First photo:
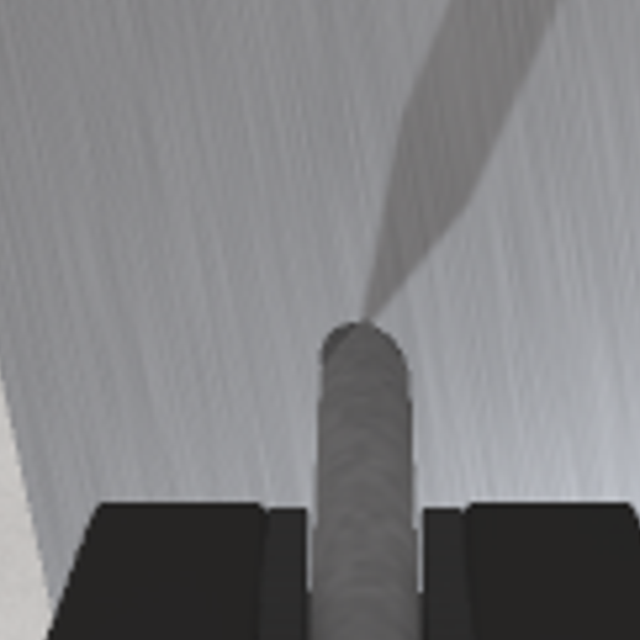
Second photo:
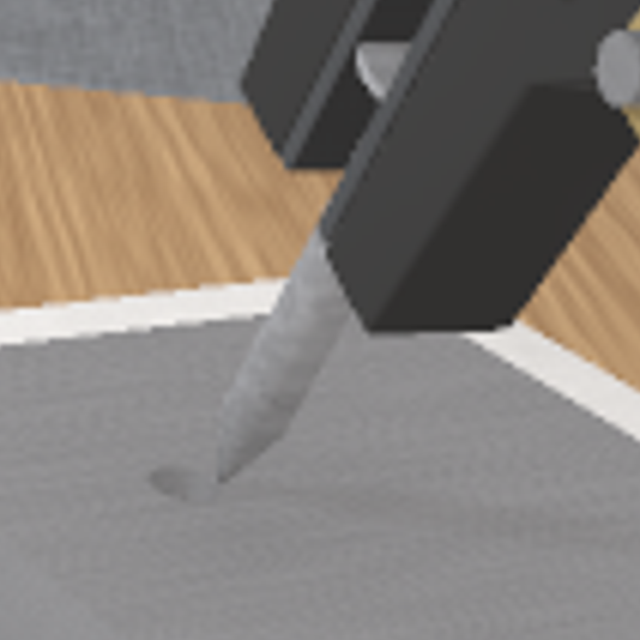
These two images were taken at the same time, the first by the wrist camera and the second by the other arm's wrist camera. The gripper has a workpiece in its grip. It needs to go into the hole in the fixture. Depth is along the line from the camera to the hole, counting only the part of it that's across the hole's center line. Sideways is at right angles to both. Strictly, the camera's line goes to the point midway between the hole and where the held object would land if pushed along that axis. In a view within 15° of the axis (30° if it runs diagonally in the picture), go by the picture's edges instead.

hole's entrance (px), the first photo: (363, 367)
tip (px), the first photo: (364, 324)
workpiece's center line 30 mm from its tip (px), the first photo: (364, 581)
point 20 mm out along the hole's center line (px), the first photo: (217, 512)
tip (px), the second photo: (220, 480)
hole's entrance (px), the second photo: (184, 484)
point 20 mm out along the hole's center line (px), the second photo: (228, 258)
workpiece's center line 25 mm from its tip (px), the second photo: (332, 271)
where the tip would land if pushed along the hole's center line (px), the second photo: (219, 483)
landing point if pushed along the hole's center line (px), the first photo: (366, 322)
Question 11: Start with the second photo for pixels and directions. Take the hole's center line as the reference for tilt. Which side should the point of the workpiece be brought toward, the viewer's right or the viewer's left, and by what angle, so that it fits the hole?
The viewer's right, 12°
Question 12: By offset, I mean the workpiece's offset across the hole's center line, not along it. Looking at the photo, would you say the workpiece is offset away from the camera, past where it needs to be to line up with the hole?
Yes
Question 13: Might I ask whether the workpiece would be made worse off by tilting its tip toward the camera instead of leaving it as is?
No
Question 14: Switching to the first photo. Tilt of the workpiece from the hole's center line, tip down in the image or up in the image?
up
